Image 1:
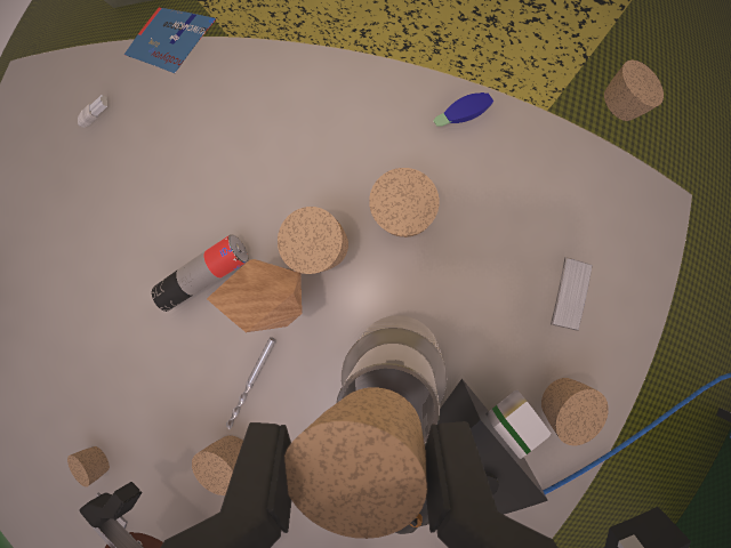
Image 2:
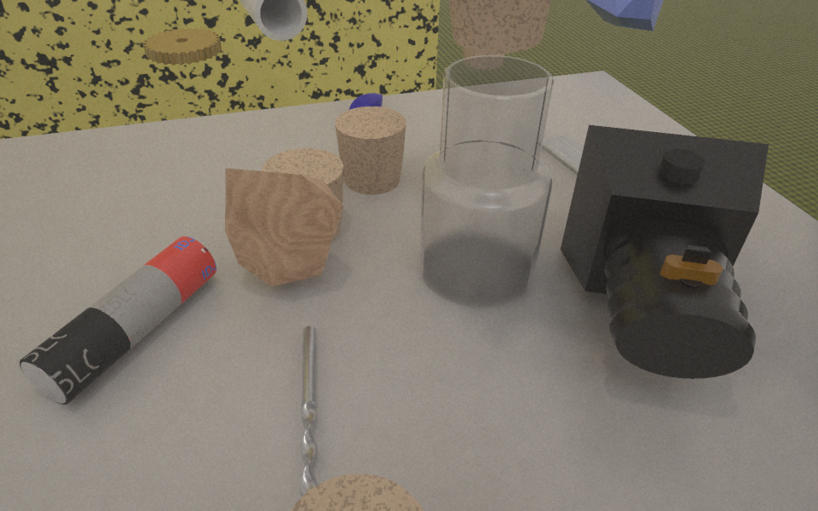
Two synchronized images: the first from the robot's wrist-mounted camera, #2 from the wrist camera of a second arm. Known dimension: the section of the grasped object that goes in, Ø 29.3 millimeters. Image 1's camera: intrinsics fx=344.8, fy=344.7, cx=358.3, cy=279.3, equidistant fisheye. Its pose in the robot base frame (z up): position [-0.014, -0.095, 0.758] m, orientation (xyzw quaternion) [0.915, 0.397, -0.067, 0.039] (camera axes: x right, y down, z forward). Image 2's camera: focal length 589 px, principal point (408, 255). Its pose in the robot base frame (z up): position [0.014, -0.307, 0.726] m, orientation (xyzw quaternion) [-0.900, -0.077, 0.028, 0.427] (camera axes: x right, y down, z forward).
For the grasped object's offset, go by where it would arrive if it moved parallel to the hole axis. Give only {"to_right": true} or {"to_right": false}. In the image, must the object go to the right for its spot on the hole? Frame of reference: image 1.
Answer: {"to_right": true}
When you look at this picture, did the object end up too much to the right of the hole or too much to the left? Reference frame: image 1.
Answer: left
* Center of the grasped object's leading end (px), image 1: (375, 429)
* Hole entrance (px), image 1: (387, 413)
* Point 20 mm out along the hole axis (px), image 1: (381, 442)
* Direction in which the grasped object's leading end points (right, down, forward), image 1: [0.21, -0.01, 0.98]
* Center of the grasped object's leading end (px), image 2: (497, 35)
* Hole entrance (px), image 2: (498, 74)
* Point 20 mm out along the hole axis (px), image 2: (506, 6)
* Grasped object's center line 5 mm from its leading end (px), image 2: (498, 18)
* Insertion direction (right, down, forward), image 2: [-0.02, 0.77, 0.63]
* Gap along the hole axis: 12.3 mm
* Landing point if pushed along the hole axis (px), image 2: (492, 76)
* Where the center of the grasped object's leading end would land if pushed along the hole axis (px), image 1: (379, 412)
